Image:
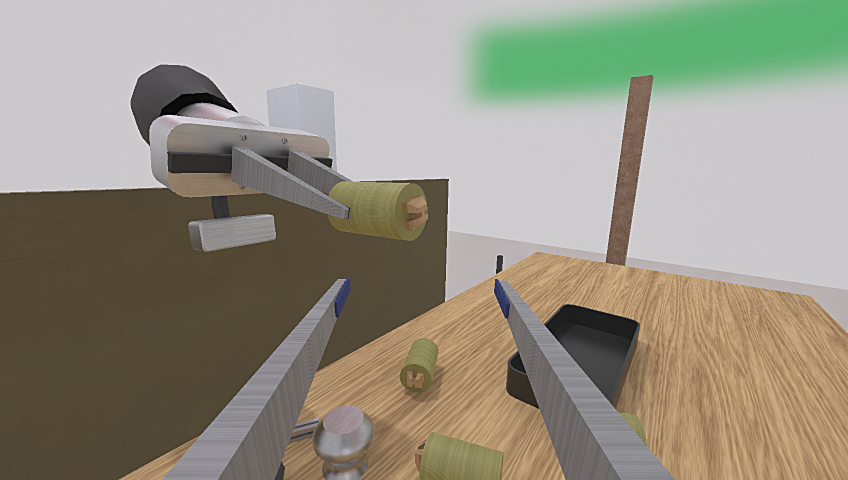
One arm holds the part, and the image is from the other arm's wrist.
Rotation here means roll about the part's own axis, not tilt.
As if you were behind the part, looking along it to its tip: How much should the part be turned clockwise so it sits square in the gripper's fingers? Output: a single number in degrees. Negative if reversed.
-12

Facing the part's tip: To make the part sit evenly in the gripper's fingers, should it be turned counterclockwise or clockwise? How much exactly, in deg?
12° clockwise
